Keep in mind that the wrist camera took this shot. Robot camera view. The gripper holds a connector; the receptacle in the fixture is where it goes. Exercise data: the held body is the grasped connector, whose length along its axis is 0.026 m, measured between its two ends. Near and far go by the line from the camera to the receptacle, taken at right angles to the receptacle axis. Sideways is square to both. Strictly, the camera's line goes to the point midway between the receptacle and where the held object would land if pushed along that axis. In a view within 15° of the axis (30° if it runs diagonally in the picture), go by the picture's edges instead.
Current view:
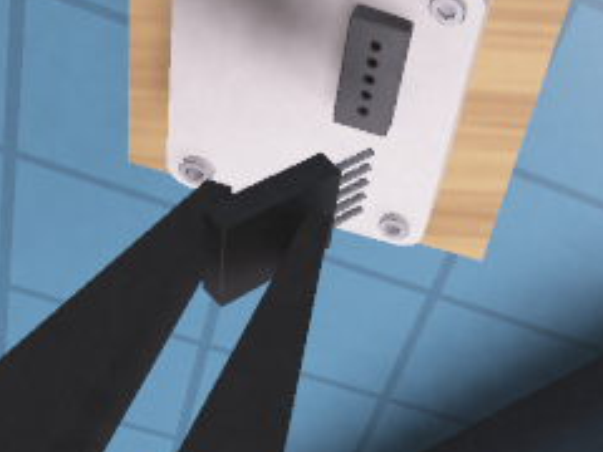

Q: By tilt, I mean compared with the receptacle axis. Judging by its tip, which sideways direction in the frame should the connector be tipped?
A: Left
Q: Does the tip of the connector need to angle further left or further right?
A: Further left
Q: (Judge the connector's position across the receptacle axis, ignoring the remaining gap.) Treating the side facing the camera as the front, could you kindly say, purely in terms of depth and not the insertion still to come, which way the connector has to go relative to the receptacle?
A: Toward the front
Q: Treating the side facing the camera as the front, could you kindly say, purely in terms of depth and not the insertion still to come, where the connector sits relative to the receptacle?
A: Behind it
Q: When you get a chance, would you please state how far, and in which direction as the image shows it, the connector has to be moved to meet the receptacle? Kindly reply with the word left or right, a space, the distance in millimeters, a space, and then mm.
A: left 6.3 mm
